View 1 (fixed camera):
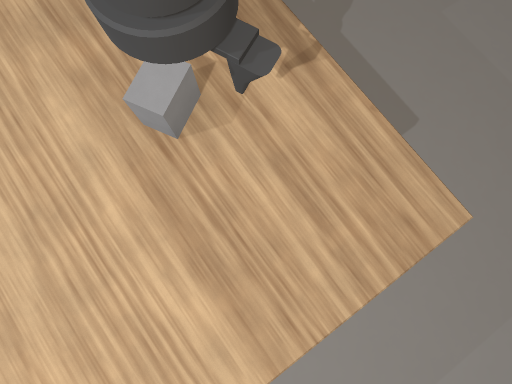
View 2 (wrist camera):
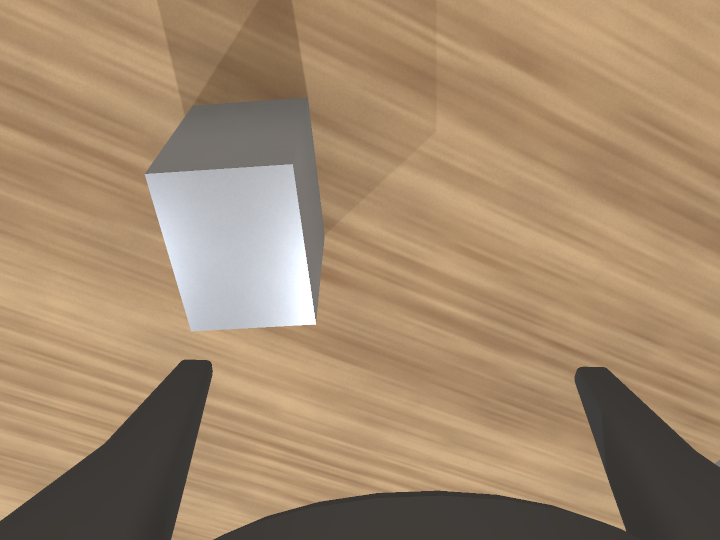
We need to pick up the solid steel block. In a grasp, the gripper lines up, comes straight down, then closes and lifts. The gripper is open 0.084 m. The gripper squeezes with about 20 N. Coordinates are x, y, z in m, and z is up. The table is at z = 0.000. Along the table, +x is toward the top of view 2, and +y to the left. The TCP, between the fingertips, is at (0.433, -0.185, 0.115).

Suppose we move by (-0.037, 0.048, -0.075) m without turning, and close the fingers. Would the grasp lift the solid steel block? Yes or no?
No

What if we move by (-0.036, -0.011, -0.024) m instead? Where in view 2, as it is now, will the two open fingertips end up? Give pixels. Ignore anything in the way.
(283, 400) and (565, 404)

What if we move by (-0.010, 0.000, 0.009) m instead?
(209, 426) and (578, 432)

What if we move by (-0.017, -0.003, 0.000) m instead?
(234, 417) and (575, 423)
